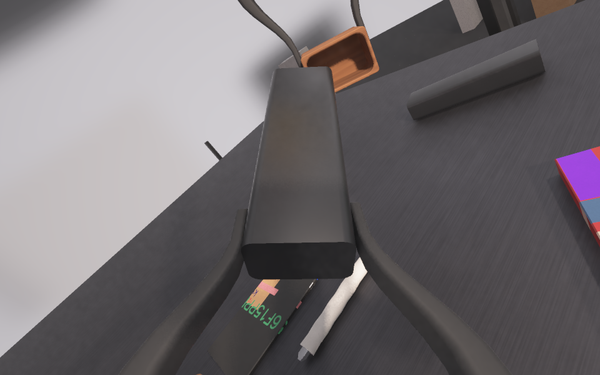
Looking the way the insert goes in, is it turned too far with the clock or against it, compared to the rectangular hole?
With it

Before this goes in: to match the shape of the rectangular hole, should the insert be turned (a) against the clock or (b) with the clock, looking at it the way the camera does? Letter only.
a

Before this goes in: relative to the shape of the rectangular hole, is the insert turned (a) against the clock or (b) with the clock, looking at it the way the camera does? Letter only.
b

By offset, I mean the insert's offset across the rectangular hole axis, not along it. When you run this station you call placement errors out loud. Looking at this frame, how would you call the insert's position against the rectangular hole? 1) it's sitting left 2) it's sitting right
1

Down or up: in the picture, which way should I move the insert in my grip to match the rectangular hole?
up

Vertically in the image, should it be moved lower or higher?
Higher

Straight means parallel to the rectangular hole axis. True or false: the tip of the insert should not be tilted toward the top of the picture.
True

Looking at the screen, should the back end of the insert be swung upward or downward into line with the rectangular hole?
upward

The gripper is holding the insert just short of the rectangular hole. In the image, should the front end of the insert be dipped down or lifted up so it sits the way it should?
down
